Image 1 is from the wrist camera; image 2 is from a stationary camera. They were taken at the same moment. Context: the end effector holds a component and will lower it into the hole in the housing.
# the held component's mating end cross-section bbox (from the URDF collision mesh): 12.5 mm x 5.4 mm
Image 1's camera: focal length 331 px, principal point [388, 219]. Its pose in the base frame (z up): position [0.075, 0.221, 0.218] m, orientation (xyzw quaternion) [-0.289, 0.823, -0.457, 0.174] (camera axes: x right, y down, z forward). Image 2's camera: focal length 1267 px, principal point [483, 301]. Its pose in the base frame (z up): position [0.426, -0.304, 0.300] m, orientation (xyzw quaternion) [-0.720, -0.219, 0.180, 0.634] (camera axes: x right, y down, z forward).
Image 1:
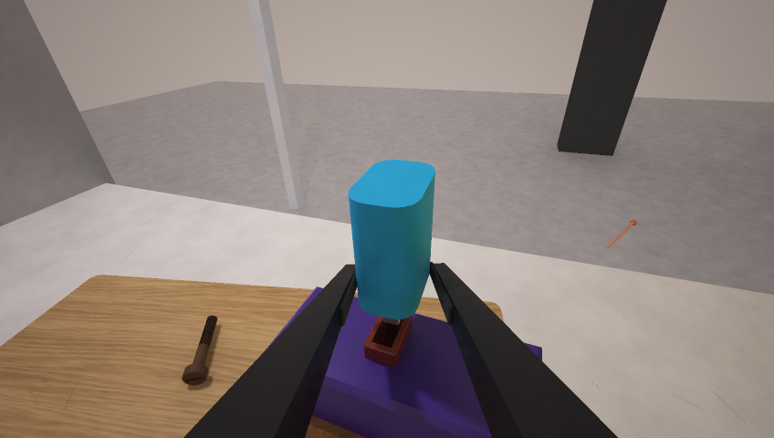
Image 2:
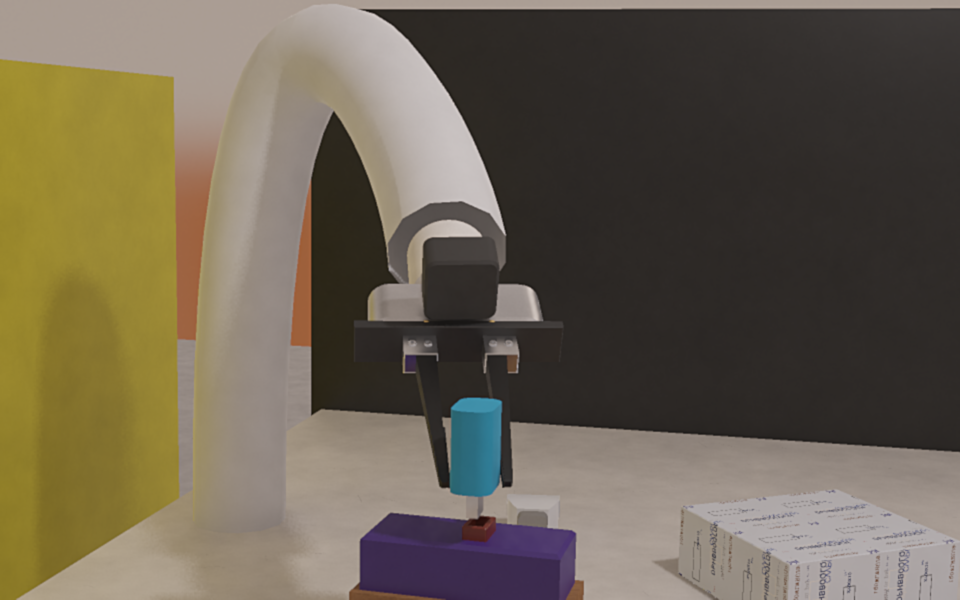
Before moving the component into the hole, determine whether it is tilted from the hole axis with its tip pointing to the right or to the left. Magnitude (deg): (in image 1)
0.0°

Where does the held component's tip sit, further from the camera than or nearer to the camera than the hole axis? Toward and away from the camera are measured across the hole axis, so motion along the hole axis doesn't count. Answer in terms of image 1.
Further

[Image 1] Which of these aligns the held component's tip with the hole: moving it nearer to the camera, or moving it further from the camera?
Nearer

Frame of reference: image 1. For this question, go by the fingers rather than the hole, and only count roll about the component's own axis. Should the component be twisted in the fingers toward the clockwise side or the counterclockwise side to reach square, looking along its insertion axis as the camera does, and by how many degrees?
the counterclockwise side, 18.0 degrees

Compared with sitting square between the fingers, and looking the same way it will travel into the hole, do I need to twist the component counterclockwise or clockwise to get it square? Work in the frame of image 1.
counterclockwise

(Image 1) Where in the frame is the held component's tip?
[396, 310]

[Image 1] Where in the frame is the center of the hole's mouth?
[389, 328]

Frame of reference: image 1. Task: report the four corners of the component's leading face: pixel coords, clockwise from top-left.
[394, 297], [407, 300], [398, 325], [383, 321]

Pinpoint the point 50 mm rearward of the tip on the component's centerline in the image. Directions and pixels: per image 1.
[394, 180]

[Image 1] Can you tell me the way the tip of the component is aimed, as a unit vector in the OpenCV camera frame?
[0.02, 0.85, 0.52]

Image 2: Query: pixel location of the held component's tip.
[474, 514]

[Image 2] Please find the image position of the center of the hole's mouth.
[479, 521]

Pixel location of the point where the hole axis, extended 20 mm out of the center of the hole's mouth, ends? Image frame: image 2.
[480, 478]

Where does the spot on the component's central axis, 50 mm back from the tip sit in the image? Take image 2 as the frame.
[476, 405]

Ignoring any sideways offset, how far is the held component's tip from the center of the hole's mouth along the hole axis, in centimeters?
0.44 cm

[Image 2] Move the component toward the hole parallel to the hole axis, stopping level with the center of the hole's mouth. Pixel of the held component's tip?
[474, 524]

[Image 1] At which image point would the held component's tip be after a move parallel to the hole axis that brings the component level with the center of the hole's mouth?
[396, 319]
